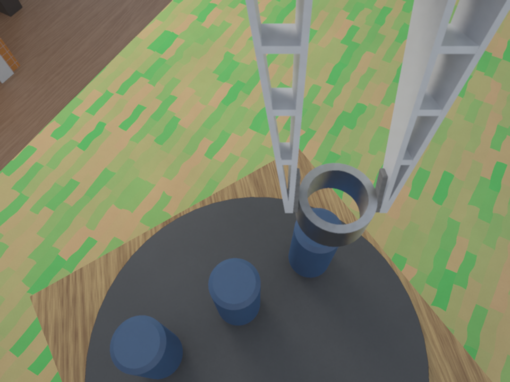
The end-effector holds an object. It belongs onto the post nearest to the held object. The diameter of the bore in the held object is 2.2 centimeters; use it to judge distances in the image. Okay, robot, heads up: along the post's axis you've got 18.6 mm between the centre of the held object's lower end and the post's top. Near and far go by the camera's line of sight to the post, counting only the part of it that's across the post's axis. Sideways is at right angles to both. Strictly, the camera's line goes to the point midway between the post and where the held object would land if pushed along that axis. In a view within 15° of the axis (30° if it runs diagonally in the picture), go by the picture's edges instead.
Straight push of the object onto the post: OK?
No. Move the object 2.3 mm left. Then guide it straight on.
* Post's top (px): [319, 228]
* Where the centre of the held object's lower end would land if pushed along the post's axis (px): [324, 230]
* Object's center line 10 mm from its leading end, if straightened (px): [335, 201]
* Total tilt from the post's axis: 0°
